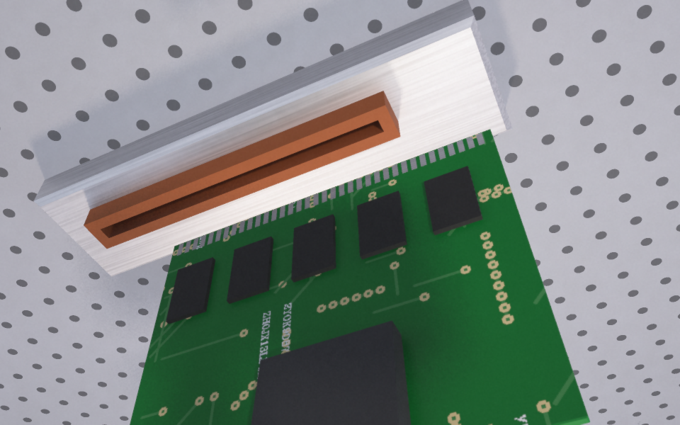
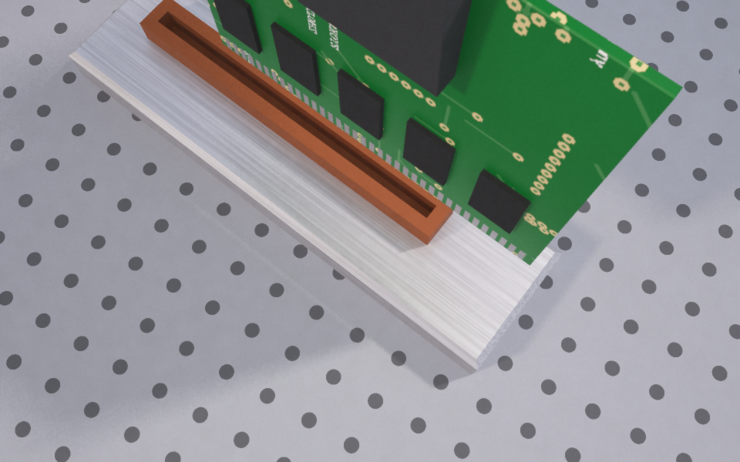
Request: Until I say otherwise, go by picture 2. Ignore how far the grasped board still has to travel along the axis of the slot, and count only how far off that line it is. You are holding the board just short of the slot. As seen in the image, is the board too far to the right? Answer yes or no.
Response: Yes
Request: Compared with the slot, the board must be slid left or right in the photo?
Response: Left
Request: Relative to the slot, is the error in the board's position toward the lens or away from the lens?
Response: Toward the lens
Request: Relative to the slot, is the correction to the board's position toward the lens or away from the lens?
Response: Away from the lens
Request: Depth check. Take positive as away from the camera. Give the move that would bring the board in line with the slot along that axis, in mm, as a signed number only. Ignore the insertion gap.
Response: +17.4
